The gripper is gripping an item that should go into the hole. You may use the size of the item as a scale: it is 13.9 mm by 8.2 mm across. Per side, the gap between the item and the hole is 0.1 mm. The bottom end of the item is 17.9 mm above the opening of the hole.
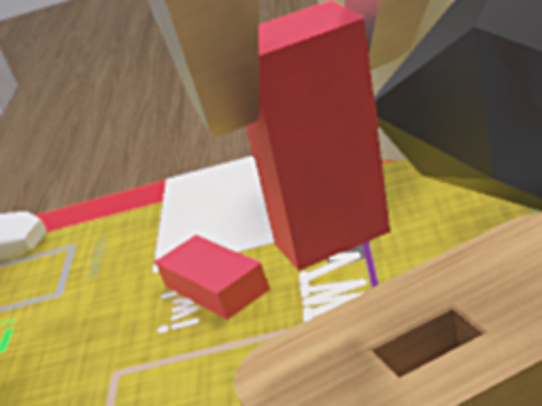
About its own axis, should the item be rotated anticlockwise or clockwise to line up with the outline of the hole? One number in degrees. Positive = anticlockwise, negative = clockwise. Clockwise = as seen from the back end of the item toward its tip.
0
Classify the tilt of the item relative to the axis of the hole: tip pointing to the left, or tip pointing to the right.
Left
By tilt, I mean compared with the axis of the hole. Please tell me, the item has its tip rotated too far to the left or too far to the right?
Too far to the left.
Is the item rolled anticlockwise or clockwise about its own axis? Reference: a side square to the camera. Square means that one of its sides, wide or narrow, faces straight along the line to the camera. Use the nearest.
Anticlockwise
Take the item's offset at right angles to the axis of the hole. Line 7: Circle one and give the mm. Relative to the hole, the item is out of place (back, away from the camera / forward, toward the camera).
Back, away from the camera, 3.9 mm
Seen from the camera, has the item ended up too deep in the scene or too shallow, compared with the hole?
Too deep
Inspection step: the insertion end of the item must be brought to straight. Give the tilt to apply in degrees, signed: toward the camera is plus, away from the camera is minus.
2°
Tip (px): [331, 238]
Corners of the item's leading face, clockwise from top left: [273, 244], [362, 207], [391, 232], [298, 271]
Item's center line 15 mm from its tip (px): [313, 136]
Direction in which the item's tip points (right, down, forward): [0.17, 0.71, 0.68]
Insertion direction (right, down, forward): [0.24, 0.73, 0.64]
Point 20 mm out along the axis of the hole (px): [401, 221]
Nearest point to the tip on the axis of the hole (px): [404, 235]
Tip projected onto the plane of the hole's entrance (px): [359, 339]
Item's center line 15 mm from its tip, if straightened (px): [303, 136]
